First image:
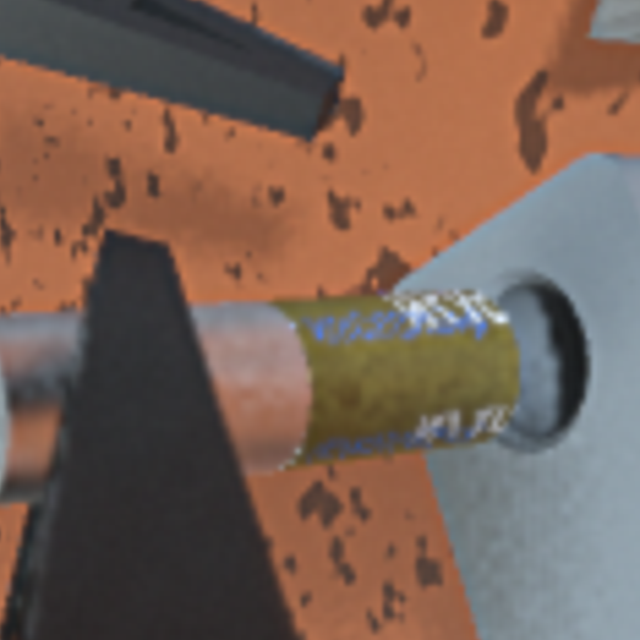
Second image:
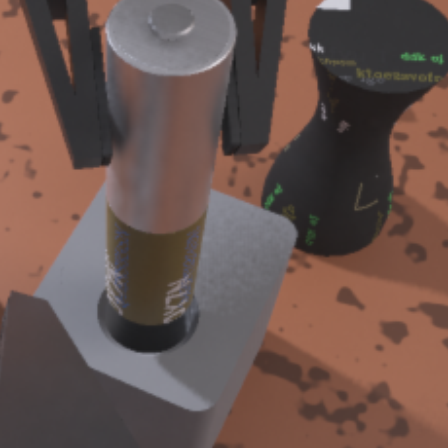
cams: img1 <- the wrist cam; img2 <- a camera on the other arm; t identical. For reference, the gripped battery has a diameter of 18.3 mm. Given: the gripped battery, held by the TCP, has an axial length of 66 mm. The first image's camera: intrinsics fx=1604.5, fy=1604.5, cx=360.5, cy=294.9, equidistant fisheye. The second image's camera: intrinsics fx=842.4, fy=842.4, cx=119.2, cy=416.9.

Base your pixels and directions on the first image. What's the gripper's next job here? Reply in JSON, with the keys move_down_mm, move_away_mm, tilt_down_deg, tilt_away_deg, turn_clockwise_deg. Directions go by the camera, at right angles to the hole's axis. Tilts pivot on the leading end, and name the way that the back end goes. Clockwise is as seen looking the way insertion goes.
{"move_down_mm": 0.0, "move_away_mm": 0.0, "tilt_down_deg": 0, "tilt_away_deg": 0, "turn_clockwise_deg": 0}
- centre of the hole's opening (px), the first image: (522, 361)
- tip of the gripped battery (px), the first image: (468, 367)
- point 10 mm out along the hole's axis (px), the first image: (461, 367)
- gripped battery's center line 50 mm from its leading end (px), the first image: (97, 401)
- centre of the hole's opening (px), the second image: (148, 311)
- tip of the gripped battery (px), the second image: (150, 288)
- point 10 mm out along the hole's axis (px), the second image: (150, 285)
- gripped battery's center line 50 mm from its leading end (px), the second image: (164, 107)
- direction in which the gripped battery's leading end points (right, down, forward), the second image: [-0.01, 0.43, 0.90]
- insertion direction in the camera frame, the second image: [-0.01, 0.43, 0.90]
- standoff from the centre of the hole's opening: 8.9 mm
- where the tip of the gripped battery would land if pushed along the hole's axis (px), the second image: (148, 311)
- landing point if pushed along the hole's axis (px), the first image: (522, 361)
